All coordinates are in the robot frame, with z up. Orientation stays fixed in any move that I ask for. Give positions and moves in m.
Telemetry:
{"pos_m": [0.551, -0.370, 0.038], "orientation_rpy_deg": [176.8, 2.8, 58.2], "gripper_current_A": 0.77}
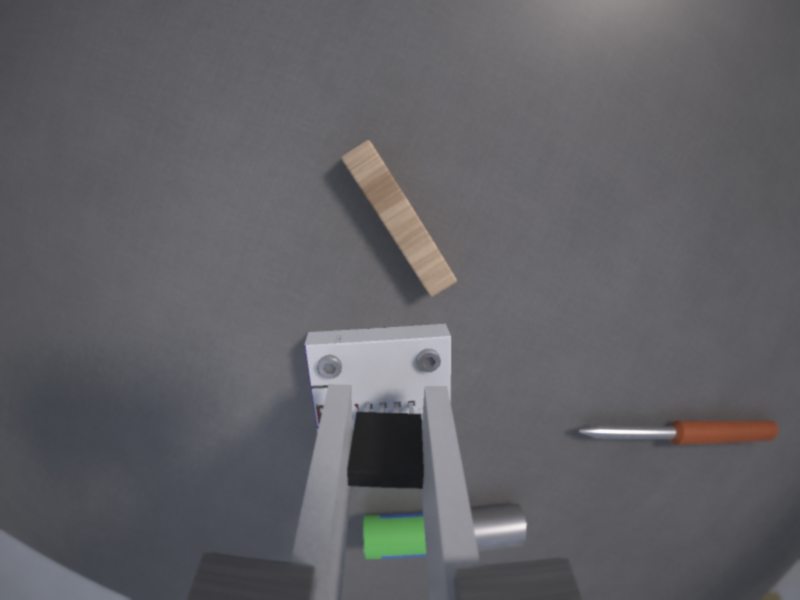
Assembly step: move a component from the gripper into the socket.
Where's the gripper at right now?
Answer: [0.551, -0.370, 0.038]
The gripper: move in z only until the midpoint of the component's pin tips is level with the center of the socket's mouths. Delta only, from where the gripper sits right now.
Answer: [0.000, 0.000, -0.001]
